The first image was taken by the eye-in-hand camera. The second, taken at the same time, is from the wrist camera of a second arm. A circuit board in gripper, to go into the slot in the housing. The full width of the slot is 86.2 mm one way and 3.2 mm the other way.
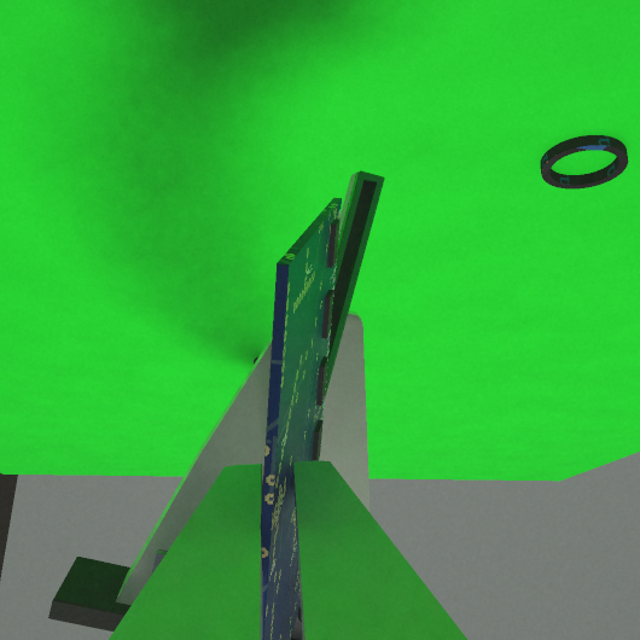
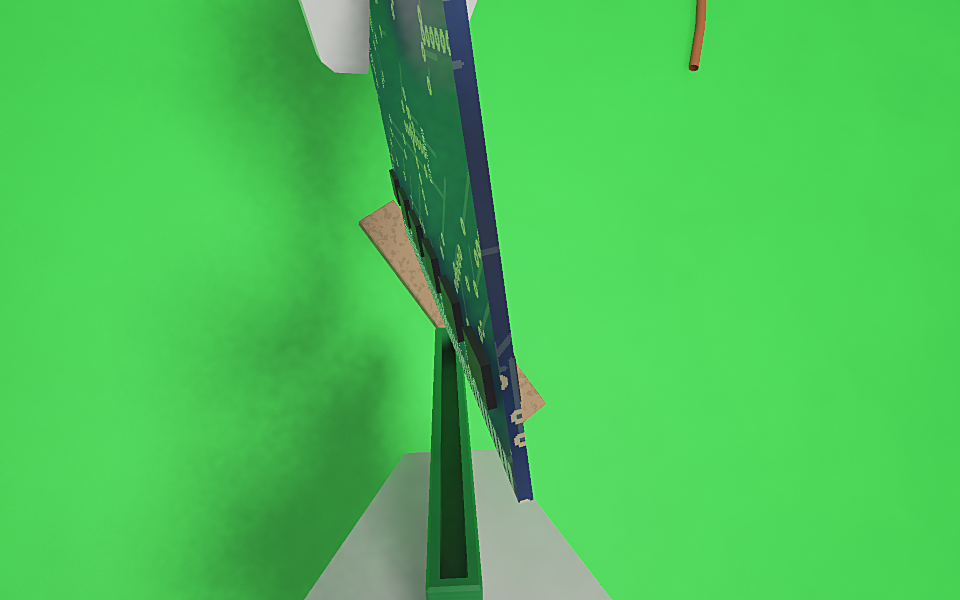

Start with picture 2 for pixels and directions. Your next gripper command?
Swing the circuit board's tail end 8.2° right and 11.6° away from the camera, pivoting on its leading end. Roll it 10.1° clockwise, as seen from its tail end. Move the circuit board 5 mm away from the camera. Then guide it straight in.
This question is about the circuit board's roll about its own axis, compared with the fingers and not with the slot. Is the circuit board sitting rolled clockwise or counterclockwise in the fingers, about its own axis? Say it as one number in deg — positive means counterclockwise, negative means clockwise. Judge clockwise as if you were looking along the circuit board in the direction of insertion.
-5.0
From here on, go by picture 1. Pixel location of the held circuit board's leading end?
(322,390)
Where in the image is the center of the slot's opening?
(324,353)
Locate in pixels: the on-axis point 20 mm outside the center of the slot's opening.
(328,372)
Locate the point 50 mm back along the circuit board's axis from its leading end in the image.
(275,520)
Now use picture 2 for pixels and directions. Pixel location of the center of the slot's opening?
(449,406)
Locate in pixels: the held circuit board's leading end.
(446,318)
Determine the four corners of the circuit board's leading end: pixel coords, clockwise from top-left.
(407,235), (414,234), (527,487), (513,492)
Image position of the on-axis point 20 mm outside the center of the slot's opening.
(447,300)
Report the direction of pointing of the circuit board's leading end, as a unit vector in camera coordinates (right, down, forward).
[0.14, 0.87, 0.47]
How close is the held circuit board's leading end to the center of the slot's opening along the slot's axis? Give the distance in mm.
18 mm
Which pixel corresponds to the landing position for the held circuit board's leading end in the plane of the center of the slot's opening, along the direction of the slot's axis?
(449,418)
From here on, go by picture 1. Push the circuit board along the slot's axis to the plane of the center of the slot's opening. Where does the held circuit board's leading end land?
(318,371)
